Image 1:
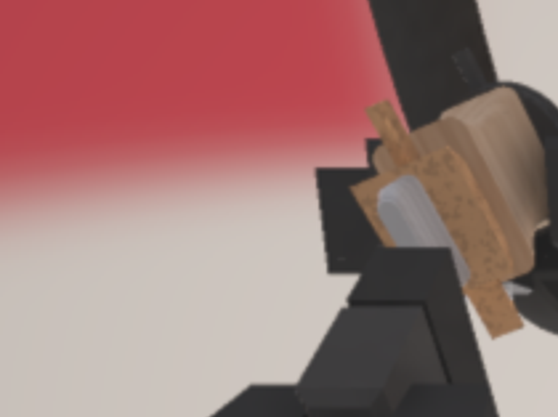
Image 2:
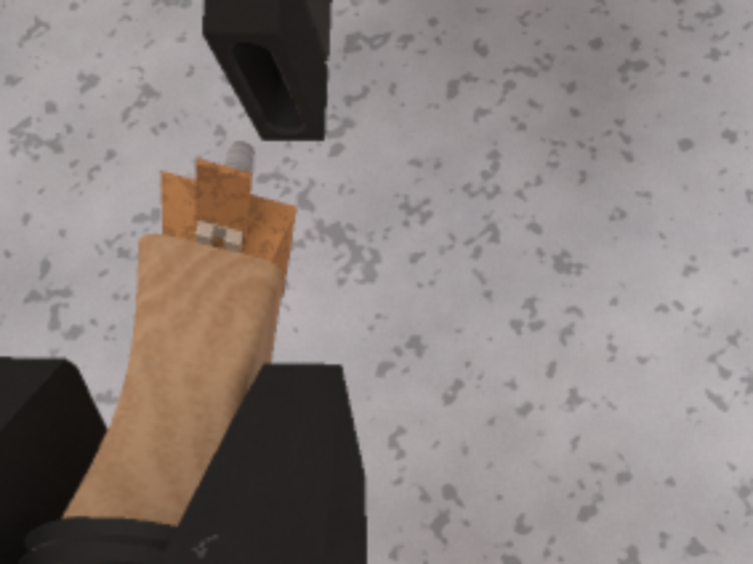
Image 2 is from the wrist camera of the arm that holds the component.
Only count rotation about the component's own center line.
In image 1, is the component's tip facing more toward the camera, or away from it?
Toward
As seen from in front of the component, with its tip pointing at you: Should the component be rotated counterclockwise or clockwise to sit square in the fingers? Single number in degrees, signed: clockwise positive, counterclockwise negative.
20.3
